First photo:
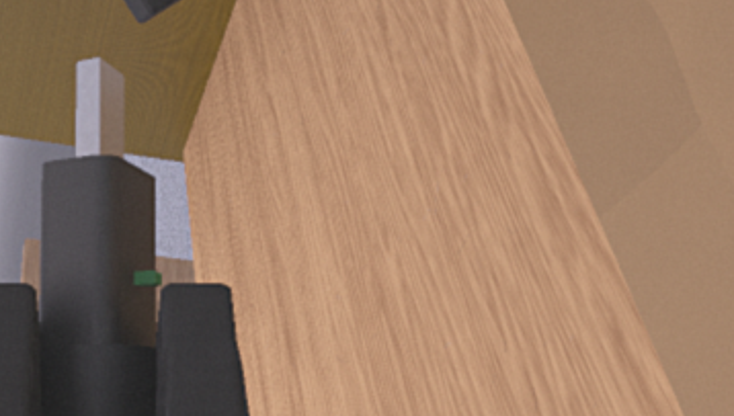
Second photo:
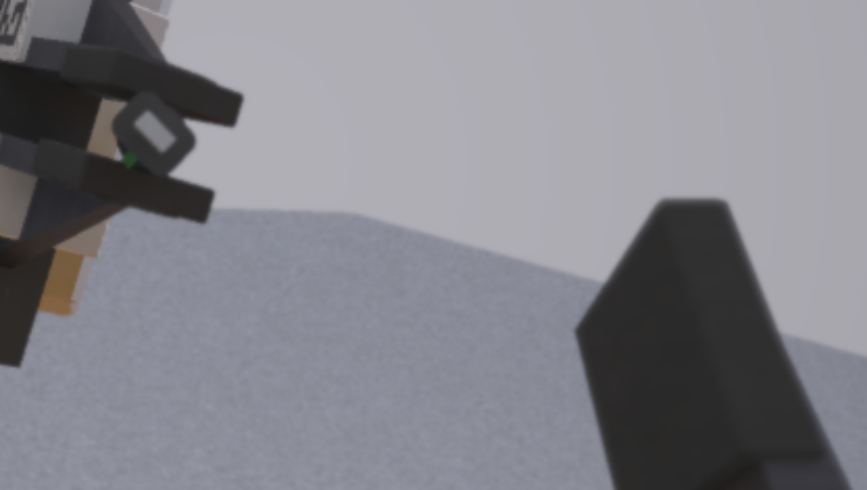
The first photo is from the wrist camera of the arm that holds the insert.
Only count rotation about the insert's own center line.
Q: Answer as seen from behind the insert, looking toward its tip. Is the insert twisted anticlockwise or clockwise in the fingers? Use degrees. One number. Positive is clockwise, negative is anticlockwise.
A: -28
